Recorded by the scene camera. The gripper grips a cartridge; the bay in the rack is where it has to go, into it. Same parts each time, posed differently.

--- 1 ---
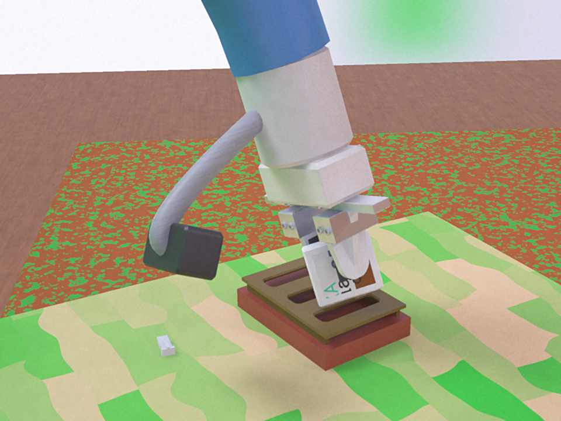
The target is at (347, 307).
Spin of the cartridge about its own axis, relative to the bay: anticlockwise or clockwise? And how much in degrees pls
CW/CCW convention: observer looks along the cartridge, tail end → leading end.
Clockwise, 28 degrees
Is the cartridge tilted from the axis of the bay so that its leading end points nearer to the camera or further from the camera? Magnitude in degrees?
Nearer, 7 degrees
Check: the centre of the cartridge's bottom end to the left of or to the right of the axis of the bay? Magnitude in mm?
Right, 2.3 mm
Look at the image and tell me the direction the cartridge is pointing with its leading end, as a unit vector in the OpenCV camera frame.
[0.28, 0.93, 0.24]

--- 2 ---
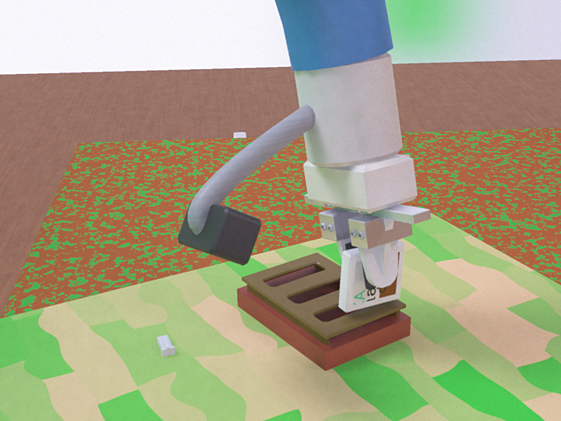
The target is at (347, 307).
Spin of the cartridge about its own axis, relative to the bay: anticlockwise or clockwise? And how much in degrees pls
Clockwise, 5 degrees
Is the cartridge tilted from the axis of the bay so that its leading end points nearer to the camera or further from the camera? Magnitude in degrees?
Nearer, 1 degree
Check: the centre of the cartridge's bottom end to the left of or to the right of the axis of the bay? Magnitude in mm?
Right, 14.2 mm
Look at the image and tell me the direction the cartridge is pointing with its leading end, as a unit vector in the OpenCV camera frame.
[-0.04, 0.92, 0.38]

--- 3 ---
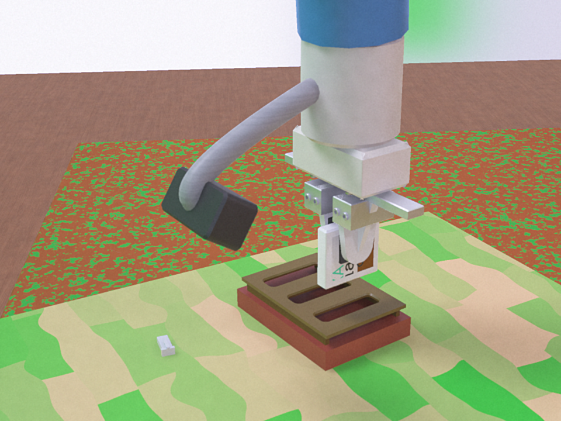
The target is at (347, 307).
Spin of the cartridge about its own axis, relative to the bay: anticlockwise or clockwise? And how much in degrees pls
0 degrees
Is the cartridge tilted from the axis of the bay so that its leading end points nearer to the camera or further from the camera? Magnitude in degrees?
0 degrees
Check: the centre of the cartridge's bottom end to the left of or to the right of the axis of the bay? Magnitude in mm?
0.0 mm
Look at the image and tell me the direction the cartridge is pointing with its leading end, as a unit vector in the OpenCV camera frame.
[0.01, 0.92, 0.40]

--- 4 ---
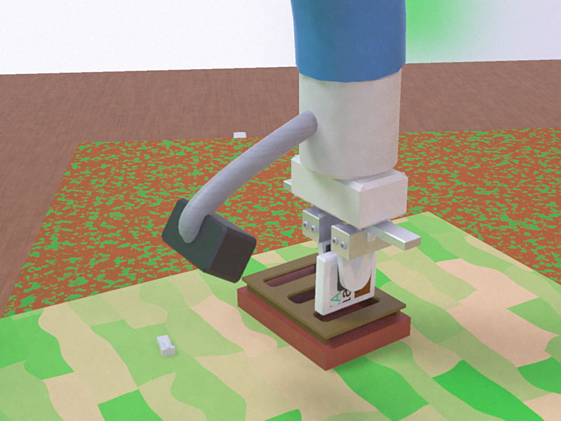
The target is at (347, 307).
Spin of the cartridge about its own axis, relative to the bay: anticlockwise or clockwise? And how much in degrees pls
0 degrees
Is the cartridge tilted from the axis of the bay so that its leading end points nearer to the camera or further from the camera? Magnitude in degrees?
Further, 2 degrees
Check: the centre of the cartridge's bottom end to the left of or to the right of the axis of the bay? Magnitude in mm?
Left, 1.6 mm
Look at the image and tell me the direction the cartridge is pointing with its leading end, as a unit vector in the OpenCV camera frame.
[-0.02, 0.90, 0.43]

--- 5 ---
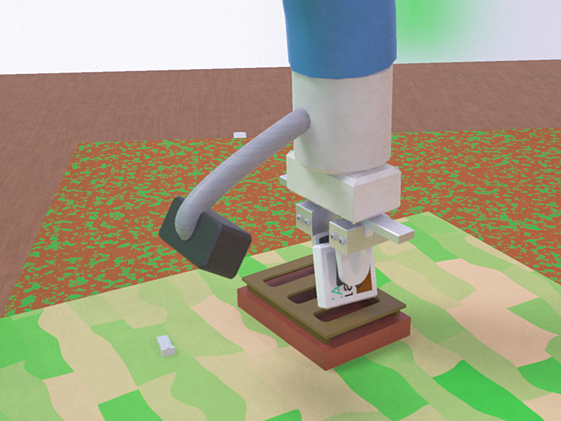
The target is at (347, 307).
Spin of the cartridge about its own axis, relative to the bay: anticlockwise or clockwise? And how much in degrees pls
0 degrees
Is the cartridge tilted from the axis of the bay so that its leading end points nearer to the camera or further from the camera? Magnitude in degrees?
Nearer, 17 degrees
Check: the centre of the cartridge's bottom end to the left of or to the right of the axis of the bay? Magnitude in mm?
Right, 0.6 mm
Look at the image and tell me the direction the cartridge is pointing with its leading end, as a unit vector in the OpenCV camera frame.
[0.10, 0.99, 0.10]

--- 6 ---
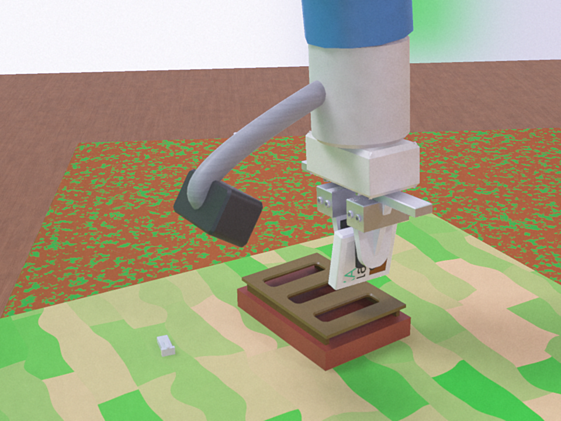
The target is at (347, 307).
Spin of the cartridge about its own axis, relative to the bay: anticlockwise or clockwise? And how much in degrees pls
Clockwise, 4 degrees
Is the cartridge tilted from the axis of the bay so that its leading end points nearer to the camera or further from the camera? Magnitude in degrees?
Further, 6 degrees
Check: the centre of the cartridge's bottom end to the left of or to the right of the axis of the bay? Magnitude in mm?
Right, 7.1 mm
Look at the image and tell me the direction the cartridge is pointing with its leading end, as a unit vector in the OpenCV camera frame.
[-0.07, 0.86, 0.50]

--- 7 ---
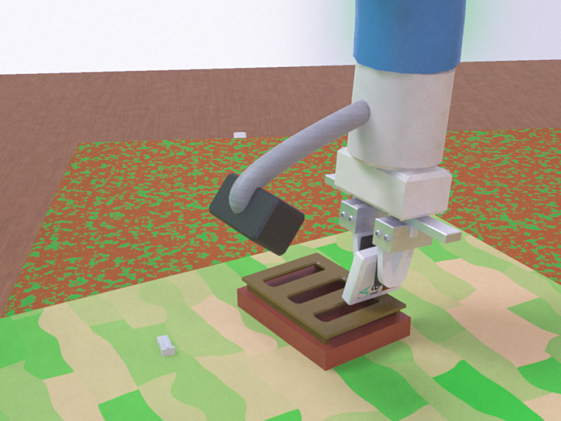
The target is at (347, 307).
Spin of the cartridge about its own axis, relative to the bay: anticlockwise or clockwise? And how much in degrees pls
Clockwise, 2 degrees
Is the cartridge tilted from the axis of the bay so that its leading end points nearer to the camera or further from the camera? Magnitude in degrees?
Further, 12 degrees
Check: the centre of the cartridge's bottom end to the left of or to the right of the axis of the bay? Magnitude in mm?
Right, 15.0 mm
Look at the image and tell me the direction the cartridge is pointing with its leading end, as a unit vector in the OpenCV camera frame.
[-0.18, 0.79, 0.59]

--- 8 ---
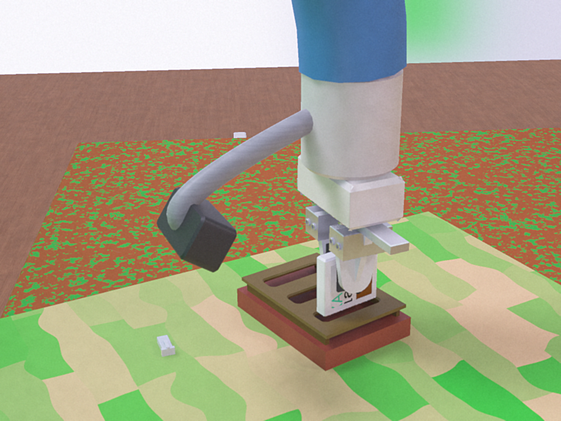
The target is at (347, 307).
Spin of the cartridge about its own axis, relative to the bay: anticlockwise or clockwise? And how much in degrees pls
0 degrees
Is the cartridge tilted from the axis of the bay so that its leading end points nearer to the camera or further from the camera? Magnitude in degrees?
0 degrees
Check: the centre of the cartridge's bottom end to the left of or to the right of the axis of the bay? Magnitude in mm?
Left, 0.4 mm
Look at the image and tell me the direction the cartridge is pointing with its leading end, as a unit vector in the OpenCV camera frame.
[0.01, 0.92, 0.40]
